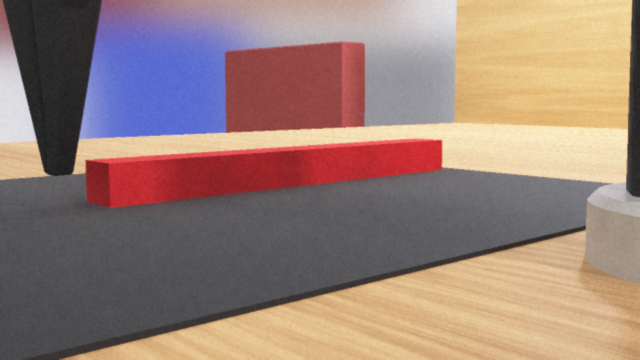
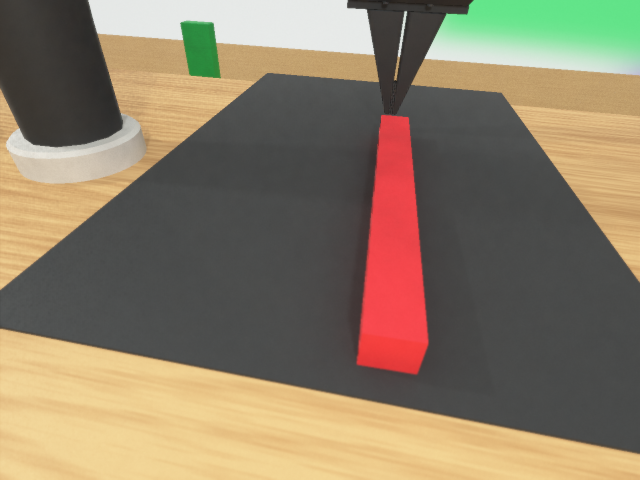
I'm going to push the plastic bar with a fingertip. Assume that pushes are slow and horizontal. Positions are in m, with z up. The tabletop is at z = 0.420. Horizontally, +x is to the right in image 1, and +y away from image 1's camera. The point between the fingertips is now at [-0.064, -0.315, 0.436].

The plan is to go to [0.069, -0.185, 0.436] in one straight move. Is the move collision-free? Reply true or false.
false
